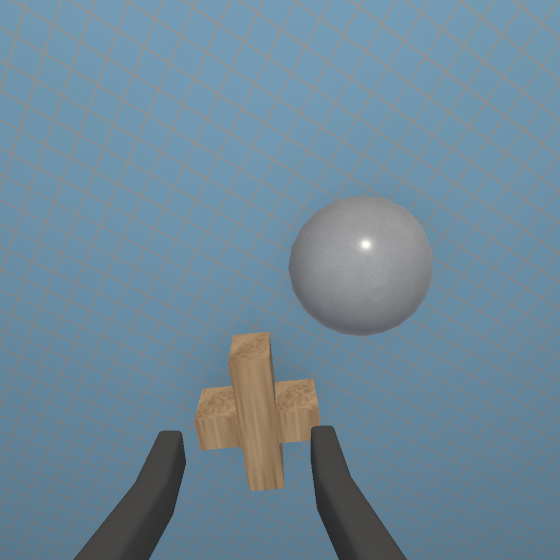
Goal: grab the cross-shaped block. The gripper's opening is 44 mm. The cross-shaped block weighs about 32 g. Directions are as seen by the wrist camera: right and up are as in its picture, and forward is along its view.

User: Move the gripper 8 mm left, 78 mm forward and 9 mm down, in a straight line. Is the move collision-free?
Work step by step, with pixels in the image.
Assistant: Path of the gripper's tip: (247, 446) to (245, 401)
Height above the table: 66 mm to -3 mm
After 49 mm, a finger hits the cross-shaped block at (292, 425).
Answer: No.

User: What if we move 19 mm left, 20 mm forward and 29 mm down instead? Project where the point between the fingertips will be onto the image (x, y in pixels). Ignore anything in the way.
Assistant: (205, 498)

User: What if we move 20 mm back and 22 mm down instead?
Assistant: (241, 549)

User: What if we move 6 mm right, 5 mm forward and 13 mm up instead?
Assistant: (266, 403)

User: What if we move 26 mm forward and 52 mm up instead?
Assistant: (252, 294)

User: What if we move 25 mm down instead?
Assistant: (247, 519)

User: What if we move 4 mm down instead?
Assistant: (247, 458)

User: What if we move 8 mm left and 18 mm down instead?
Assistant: (224, 498)
